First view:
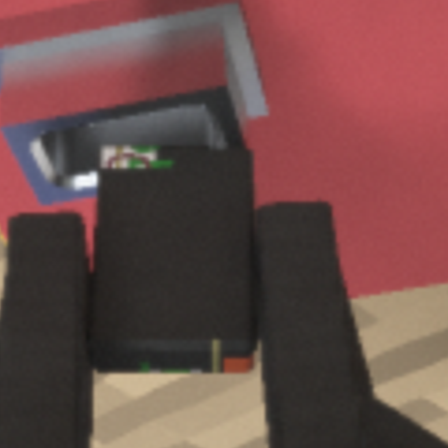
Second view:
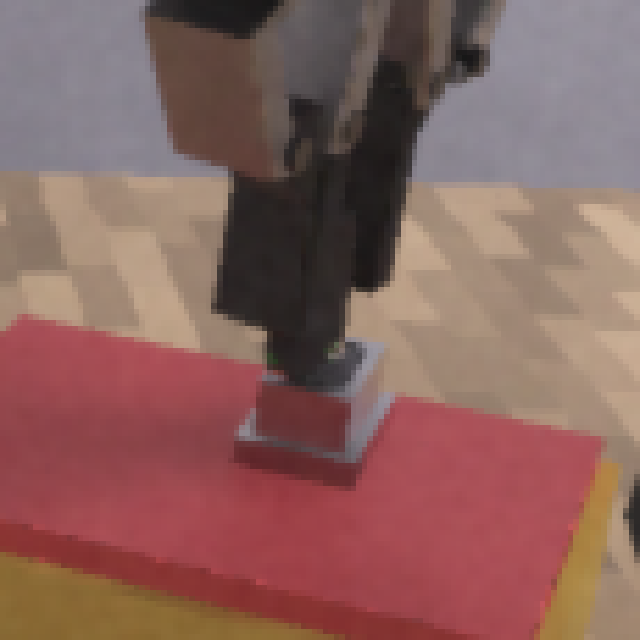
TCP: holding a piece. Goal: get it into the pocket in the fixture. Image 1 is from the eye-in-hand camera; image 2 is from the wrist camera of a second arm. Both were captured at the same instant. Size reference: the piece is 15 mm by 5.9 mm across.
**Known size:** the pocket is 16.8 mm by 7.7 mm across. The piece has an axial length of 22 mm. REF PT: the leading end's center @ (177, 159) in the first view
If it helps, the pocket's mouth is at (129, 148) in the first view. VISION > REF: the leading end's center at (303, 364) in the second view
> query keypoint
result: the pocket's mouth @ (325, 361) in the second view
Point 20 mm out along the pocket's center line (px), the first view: (134, 324)
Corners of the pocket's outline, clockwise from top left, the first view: (34, 139), (205, 108), (221, 157), (58, 186)
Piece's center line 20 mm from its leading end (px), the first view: (172, 343)
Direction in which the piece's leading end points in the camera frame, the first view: [0.01, -0.81, 0.58]
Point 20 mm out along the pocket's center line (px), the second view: (342, 230)
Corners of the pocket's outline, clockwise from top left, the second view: (313, 336), (365, 346), (337, 389), (283, 377)
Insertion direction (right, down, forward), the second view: [-0.05, 0.92, 0.38]
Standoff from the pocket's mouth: 0.7 mm
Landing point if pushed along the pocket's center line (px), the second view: (302, 369)
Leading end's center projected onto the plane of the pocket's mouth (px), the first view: (177, 153)

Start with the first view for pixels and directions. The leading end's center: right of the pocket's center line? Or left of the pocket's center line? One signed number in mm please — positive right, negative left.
4.6

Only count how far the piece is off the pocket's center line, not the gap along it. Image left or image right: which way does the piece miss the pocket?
Image right

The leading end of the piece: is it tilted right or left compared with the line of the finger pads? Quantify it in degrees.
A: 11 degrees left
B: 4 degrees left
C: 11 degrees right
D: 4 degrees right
D

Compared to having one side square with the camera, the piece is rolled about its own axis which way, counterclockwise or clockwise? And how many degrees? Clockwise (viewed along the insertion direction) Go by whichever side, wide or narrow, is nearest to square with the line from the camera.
Counterclockwise, 2 degrees

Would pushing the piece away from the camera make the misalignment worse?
Yes

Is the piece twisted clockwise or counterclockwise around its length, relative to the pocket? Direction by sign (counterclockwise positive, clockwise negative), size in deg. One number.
-12

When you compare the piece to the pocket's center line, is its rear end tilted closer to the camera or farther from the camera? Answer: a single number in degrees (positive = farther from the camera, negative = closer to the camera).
3

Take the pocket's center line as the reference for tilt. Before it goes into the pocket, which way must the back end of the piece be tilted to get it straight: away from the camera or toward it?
The back end must be tilted 3° toward the camera.

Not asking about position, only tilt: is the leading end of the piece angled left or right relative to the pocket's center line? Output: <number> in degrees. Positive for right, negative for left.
4
